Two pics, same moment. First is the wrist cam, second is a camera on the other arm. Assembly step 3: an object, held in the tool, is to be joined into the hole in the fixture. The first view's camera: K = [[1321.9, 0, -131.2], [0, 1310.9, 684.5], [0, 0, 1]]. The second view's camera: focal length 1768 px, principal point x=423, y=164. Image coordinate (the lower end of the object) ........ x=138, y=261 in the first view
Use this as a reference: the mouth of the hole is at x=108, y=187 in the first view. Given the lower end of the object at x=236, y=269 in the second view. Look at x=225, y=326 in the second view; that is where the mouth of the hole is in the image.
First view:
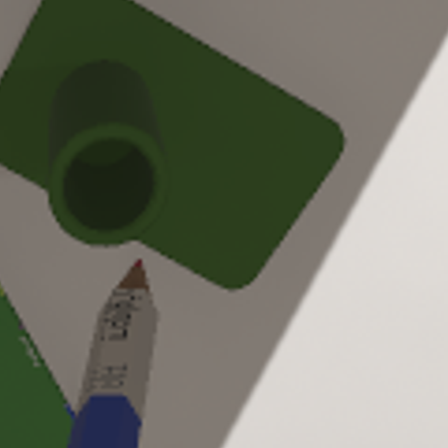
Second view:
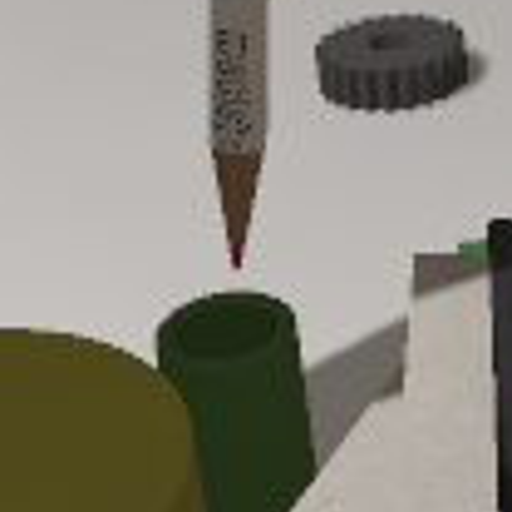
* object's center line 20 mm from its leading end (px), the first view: x=127, y=321
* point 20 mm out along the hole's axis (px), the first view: x=113, y=229
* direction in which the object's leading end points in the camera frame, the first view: [0.23, -0.63, 0.74]
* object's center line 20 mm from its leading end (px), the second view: x=238, y=120
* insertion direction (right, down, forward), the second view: [0.09, 0.89, 0.45]
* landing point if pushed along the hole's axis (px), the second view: x=237, y=277
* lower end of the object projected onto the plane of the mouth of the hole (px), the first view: x=138, y=259

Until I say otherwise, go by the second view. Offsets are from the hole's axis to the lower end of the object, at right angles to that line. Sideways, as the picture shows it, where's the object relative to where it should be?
Too far right

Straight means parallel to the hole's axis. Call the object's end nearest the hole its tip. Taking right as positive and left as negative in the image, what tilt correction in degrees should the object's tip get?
8°

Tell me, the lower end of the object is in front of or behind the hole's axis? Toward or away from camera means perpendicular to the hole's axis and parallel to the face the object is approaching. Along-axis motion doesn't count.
behind

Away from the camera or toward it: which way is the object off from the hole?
away

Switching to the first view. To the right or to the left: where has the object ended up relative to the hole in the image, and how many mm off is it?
To the right, 2.8 mm
